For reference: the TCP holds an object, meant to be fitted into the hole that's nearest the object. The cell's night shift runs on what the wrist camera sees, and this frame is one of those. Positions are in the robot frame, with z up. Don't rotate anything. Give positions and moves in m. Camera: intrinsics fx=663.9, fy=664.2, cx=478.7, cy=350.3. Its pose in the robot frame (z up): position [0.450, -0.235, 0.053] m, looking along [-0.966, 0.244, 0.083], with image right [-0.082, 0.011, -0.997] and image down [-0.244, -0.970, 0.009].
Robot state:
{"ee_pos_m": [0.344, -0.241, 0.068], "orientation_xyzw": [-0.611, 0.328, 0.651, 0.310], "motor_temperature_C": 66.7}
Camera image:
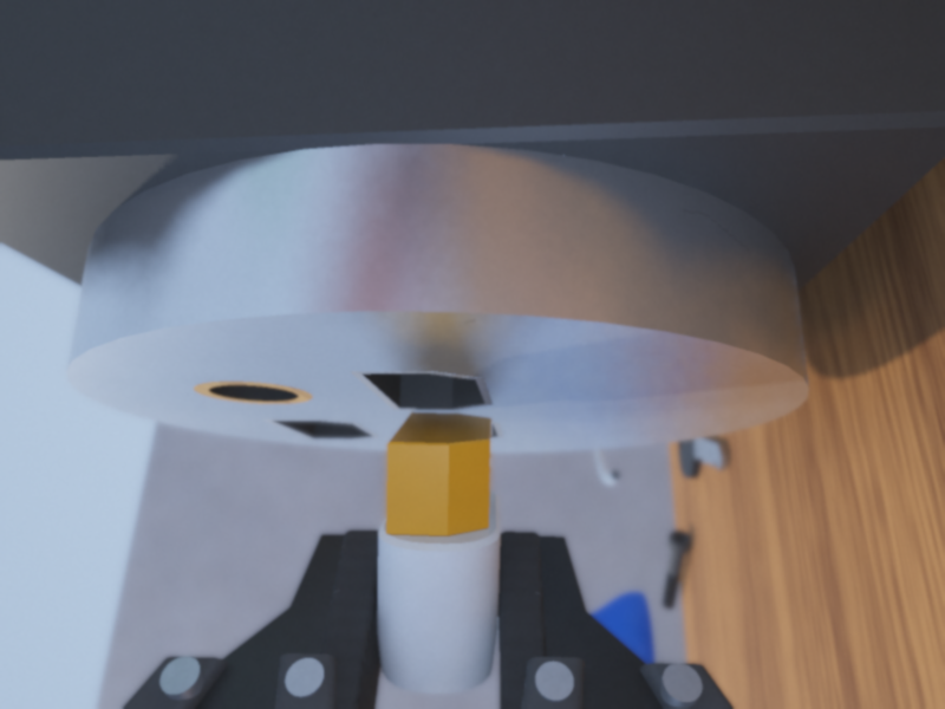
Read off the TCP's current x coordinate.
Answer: 0.344
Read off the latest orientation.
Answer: [-0.611, 0.328, 0.651, 0.310]
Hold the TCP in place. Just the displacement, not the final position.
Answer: [0.000, 0.000, 0.000]
